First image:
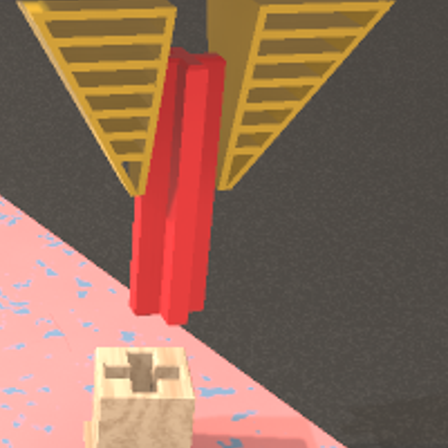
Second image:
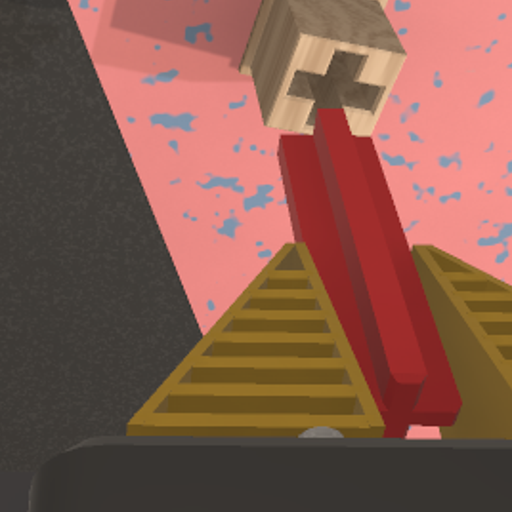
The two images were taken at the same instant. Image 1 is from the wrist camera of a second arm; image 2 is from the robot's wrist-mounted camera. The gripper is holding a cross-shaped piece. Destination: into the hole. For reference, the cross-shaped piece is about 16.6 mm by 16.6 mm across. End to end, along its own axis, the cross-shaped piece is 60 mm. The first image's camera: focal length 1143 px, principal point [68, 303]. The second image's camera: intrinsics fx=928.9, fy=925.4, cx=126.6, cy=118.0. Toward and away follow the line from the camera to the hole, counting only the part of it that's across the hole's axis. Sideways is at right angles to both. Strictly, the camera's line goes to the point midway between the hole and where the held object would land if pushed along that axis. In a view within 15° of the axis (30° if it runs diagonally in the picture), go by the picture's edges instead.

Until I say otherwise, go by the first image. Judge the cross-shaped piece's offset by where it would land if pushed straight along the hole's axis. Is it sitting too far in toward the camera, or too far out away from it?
Too far out away from it

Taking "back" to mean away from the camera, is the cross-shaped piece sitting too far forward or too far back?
too far back

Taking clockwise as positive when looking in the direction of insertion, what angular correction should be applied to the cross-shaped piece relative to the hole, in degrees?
11.6°

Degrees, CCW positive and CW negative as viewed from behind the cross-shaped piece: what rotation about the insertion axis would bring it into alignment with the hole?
-11.6°

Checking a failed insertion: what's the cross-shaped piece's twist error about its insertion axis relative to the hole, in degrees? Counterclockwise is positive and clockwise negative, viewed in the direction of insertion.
11.6°

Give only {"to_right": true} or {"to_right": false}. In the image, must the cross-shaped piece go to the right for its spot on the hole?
{"to_right": false}

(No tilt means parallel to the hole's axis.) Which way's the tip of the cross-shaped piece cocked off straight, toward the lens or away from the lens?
Toward

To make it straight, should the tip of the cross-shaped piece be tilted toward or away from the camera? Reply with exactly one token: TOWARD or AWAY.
AWAY

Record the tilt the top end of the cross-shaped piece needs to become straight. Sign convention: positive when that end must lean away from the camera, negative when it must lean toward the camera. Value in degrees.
-3.1°
